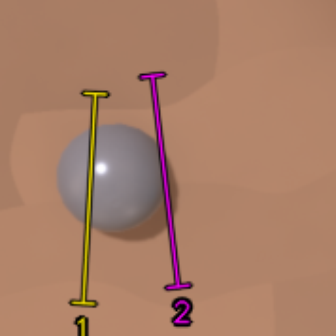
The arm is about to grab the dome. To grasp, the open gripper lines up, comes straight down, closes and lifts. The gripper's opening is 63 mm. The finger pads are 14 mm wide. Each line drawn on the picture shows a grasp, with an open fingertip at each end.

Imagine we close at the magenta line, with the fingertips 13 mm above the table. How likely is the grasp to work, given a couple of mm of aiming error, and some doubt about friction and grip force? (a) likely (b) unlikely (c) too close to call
b
